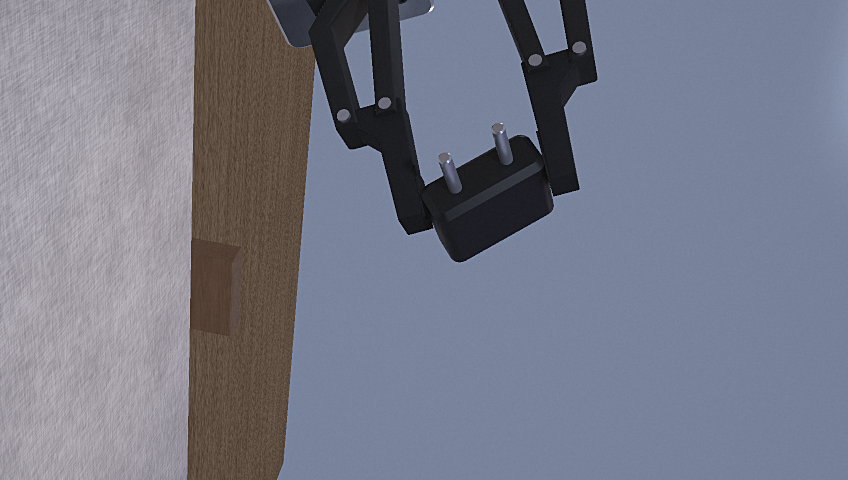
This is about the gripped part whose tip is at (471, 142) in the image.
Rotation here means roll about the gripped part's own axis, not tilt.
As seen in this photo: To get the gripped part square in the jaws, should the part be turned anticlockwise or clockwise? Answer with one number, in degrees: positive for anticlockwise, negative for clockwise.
-18
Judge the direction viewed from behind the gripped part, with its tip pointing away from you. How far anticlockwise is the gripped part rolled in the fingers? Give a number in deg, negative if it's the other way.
-18
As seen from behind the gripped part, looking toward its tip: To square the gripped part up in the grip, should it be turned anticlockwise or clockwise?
Anticlockwise
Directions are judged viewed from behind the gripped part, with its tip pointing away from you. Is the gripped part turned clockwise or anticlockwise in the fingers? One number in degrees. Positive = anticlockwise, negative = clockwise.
-18
